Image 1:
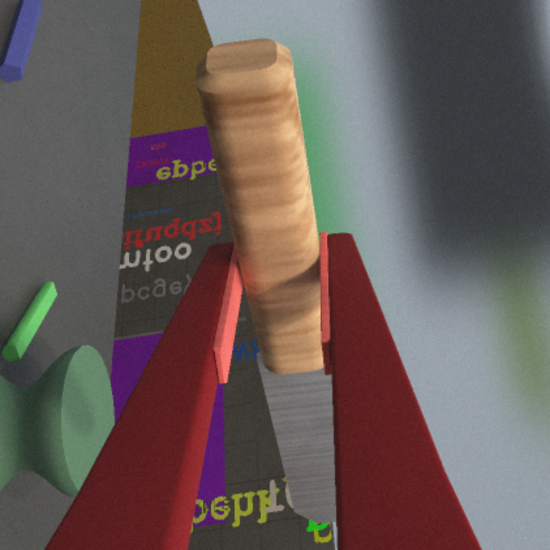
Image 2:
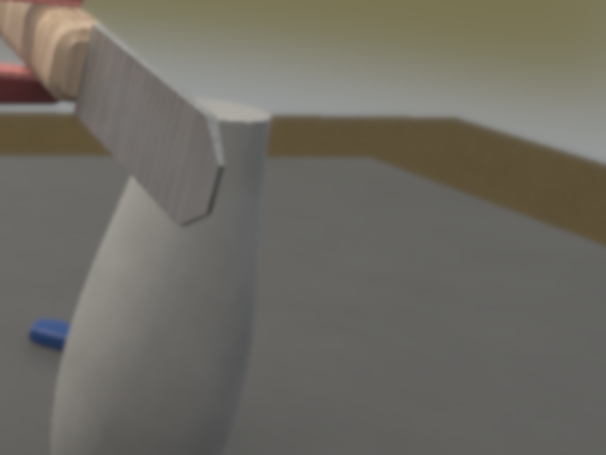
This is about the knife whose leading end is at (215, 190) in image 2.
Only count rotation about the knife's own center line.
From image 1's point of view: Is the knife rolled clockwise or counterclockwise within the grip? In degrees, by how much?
counterclockwise, 2 degrees
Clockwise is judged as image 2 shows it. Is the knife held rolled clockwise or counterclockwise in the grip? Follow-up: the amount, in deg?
clockwise, 2 degrees
